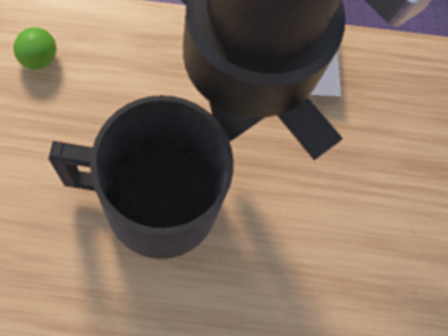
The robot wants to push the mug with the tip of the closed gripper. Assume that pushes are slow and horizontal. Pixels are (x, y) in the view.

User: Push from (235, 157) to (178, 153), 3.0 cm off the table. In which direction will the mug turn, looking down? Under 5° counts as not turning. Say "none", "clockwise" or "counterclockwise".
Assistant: counterclockwise
